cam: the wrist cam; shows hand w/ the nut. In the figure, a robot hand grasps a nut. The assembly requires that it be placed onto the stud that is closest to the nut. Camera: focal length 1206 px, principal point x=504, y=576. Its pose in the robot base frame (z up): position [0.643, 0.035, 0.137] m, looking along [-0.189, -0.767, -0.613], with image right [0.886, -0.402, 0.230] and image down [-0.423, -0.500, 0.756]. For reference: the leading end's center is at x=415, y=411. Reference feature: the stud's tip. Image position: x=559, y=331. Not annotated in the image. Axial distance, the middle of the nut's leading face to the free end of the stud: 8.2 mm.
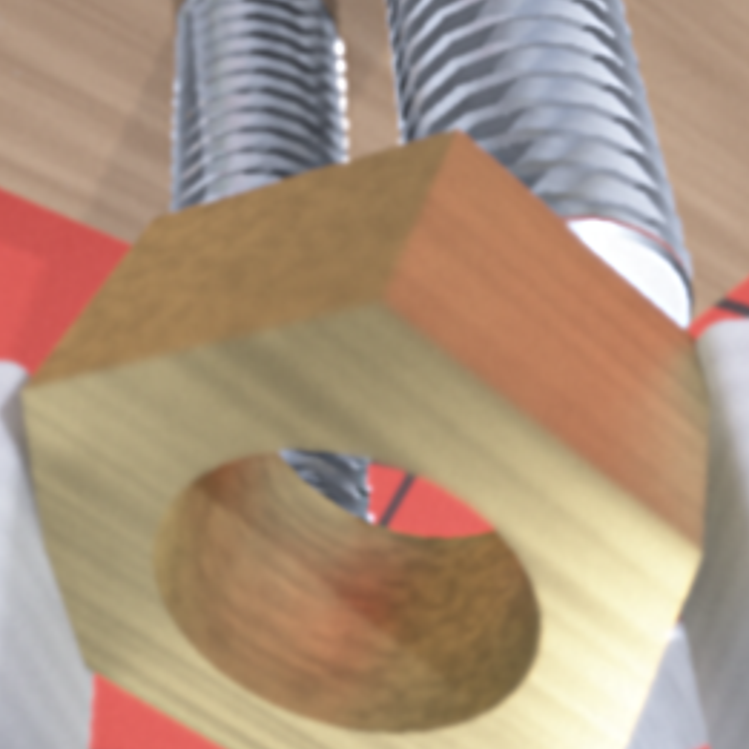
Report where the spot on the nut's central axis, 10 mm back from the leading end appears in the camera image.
x=367, y=548
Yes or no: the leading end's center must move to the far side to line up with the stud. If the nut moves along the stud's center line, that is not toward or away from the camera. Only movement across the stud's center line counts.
Yes
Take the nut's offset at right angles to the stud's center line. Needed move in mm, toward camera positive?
-5 mm
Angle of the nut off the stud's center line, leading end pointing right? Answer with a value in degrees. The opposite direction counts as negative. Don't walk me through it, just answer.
14
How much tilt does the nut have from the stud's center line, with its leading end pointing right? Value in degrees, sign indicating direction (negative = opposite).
14
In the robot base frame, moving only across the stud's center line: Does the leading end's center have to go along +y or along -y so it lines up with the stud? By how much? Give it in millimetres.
-y, 7 mm
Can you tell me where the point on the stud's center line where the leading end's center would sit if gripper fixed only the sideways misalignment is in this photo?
x=580, y=449
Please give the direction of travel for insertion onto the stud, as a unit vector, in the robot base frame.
[0.17, 0.09, -0.98]
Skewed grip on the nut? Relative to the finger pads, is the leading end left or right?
Right
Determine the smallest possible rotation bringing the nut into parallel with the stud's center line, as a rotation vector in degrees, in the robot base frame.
[20, 8, 4]
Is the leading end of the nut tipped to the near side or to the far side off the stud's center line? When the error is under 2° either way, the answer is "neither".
Far side
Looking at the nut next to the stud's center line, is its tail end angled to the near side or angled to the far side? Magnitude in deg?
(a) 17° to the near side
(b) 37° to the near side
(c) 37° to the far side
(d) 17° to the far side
a
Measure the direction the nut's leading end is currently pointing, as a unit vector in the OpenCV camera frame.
[0.16, -0.69, 0.71]
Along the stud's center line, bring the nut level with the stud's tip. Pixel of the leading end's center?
x=403, y=288
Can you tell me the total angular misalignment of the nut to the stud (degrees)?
22°
